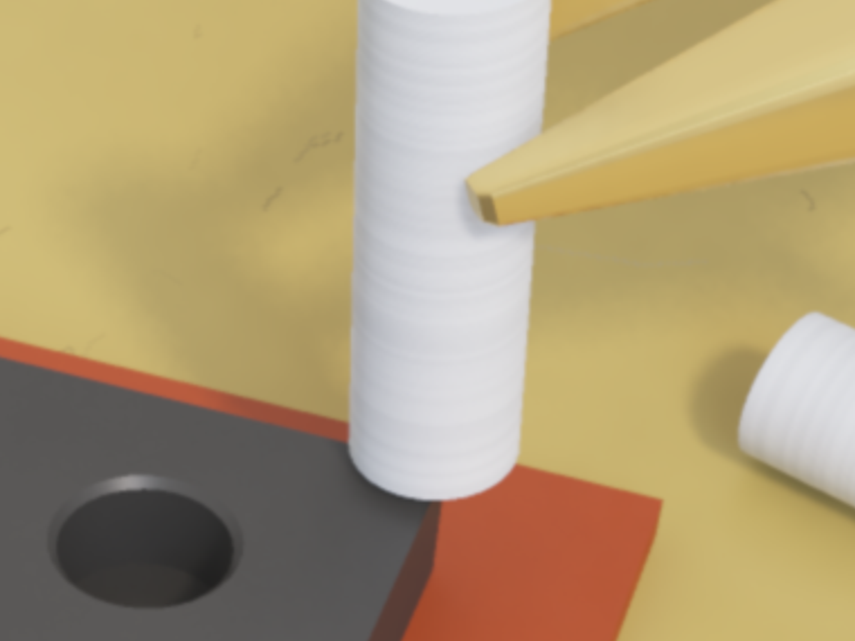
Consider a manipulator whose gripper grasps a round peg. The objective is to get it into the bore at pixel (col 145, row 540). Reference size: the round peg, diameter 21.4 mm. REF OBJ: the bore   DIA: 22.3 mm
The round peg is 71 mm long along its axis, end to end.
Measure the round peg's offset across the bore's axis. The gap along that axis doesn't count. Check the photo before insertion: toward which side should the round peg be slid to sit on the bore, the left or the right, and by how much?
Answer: The left, 35.1 mm
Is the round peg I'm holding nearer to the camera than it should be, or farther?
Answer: It's farther than it should be.
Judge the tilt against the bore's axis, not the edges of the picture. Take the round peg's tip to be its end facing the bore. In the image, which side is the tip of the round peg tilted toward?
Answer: Right
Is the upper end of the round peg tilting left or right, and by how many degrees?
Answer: Left, 4 degrees
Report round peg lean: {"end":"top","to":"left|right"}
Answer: {"end":"top","to":"left"}
